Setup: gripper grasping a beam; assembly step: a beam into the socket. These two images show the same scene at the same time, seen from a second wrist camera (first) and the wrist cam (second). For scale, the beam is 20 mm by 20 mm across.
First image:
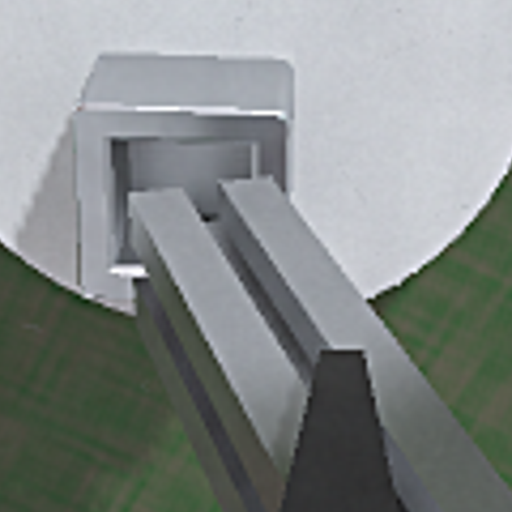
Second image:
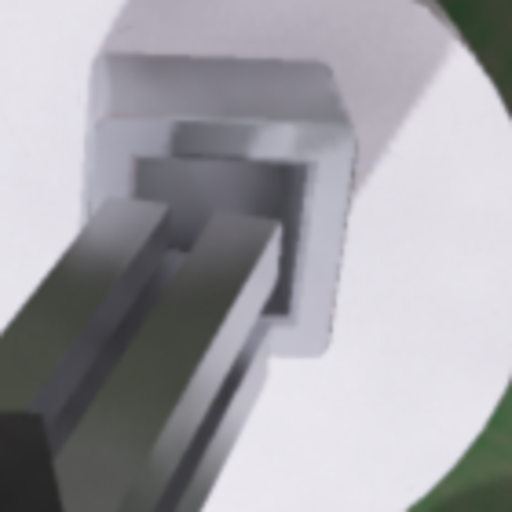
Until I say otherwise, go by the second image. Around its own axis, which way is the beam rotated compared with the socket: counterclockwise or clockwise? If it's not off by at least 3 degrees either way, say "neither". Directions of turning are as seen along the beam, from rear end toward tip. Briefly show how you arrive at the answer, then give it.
Across its tip, its midline runs from (105, 274) to (274, 301)
Matched to the socket, that would run from (105, 272) to (274, 304)
So it's rolled about 2° counterclockwise
So: neither
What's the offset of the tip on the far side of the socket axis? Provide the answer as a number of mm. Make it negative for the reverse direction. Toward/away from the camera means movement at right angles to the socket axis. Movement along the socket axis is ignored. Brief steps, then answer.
The second image: tip at (188, 288), socket at (215, 241)
The first image: tip at (202, 251), socket at (181, 209)
Let g be the gap along the axis, d the offset away from the second image's camera, and s the offset to the right in the second image
s ≈ -4.0 mm
In the second image it looks 4.6 mm out along the axis: 0.42 g + 0.91 d + 0.02 s = 4.6
In the first image it looks 5.0 mm out along the axis: 0.43 g - 0.81 d + 0.4 s = 5.0
Solving: g = 13.4 mm, d = -1.0 mm
So: -1.0
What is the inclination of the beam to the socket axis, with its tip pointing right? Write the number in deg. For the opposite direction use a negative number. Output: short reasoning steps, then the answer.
Tip at (188, 288)
30 mm back along its center line: (112, 410)
If it were straight, that would be at (209, 416)
The difference has a component of 94.5 px left
At about 9.94 px/mm, that's 94.5 / 9.94 = 9.5 mm
Its rear end leans asin(9.5 / 30) = 18° that way, so its tip points right
So: 18
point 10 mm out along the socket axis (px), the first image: (174, 238)
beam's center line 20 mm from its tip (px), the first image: (240, 314)
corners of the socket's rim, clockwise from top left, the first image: (110, 141), (251, 147), (249, 273), (114, 268)
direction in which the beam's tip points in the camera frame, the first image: [-0.30, -0.46, 0.84]
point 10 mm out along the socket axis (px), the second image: (222, 276)
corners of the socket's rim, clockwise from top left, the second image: (137, 159), (309, 166), (290, 320), (125, 313)
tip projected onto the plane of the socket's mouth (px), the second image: (181, 239)
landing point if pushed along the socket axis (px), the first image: (209, 210)
